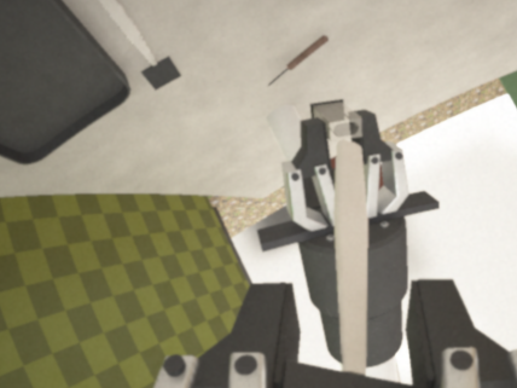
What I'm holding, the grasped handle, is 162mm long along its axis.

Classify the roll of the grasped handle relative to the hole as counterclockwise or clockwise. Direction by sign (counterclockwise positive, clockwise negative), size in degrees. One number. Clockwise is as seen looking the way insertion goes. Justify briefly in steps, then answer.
Across its leading end, its midline runs from (342, 141) to (356, 146)
Matched to the hole, that would run from (341, 144) to (356, 143)
So it's rolled about 23° clockwise
Answer: -23
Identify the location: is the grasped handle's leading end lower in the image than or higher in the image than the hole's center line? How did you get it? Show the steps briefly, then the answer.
Leading end at (349, 144), hole at (346, 129)
Gap along the axis ≈ 30.4 mm
Pushed straight in, it lands at (331, 125)
Its miss has a component of 5.6 px toward the top of the picture
Scale that way ≈ 1.77 px/mm
Offset = 5.6 / 1.77 = 3.2 mm
Answer: Higher
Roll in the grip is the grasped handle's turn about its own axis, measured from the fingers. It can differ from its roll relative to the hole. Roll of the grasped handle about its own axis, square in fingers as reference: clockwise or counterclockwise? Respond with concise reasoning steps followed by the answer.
Across its leading end, its midline runs from (342, 141) to (356, 146)
Square in the fingers, that would run from (341, 144) to (356, 143)
So it's rolled about 22° clockwise
Answer: Clockwise
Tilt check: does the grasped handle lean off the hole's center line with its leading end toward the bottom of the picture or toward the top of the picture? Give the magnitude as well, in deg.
Up, 2°
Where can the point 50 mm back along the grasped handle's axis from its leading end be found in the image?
(350, 198)
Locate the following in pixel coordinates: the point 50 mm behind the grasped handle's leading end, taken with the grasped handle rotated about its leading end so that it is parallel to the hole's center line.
(393, 191)
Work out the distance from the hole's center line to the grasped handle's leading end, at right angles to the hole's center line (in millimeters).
8.7 mm
